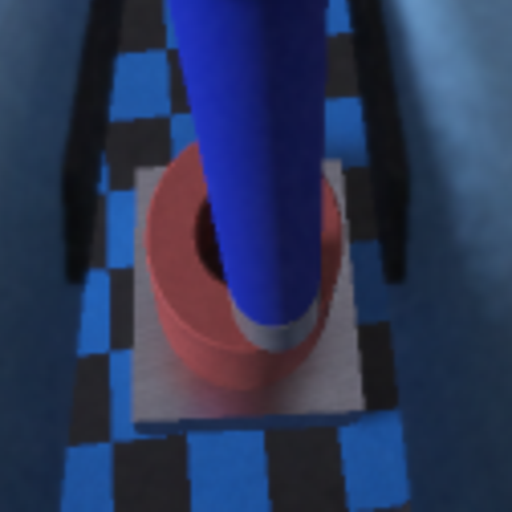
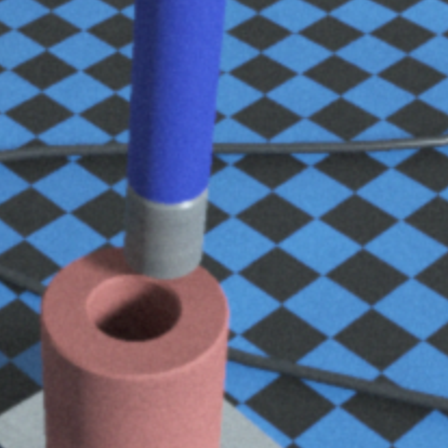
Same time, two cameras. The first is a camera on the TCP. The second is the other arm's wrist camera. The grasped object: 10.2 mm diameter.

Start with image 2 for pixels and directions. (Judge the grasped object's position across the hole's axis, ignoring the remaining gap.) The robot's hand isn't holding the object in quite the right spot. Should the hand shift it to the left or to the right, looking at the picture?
It should shift it to the left.

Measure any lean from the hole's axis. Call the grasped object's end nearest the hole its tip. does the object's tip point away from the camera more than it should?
yes

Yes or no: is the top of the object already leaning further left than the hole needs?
no

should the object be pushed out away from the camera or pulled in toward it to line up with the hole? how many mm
pulled in toward the camera, 7.6 mm

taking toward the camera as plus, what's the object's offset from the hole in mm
-7.6 mm
